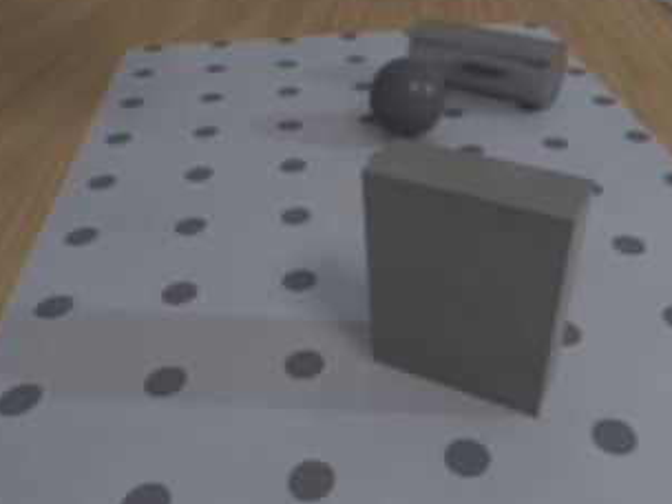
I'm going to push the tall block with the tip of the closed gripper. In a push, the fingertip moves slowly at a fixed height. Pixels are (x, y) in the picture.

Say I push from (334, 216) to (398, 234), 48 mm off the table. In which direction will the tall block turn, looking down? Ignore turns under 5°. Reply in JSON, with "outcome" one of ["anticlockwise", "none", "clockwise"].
{"outcome": "none"}

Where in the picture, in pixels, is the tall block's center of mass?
(468, 282)
